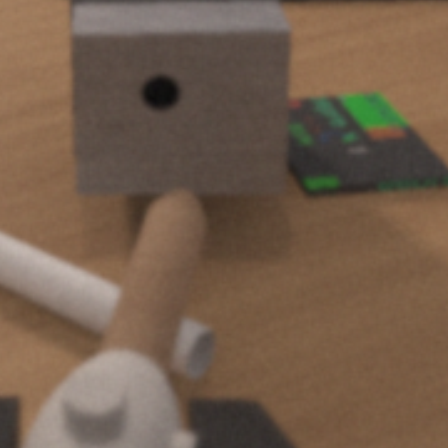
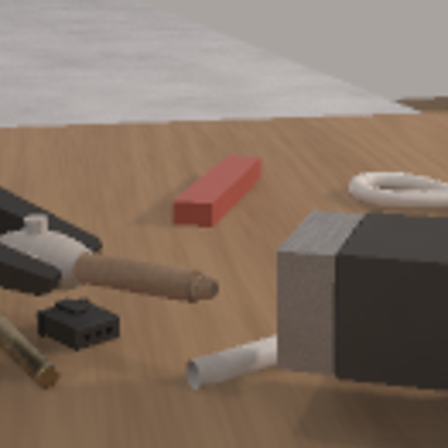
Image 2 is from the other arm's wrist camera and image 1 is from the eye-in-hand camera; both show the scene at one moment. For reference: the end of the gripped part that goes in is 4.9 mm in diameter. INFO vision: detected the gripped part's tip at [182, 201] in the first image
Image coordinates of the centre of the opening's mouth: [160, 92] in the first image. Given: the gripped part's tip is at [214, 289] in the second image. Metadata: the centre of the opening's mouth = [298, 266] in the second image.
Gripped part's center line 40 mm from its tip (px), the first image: [113, 430]
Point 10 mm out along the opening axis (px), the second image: [252, 262]
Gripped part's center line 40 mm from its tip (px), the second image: [62, 264]
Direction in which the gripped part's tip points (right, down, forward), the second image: [0.91, 0.11, -0.41]
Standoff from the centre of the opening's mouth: 18 mm
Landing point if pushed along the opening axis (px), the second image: [296, 297]
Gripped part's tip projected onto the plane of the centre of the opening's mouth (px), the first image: [172, 134]
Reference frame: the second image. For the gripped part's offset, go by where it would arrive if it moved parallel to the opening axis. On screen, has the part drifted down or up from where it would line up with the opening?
Down
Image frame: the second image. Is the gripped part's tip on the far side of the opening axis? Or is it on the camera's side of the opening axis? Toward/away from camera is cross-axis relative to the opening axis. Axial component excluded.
Far side
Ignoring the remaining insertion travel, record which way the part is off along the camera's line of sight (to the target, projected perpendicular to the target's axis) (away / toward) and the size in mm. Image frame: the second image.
Away, 1 mm
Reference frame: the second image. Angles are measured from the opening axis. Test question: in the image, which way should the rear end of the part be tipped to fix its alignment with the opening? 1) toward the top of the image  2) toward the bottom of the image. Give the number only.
2
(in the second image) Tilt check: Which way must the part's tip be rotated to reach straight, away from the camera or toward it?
The tip must be rotated 13° away from the camera.
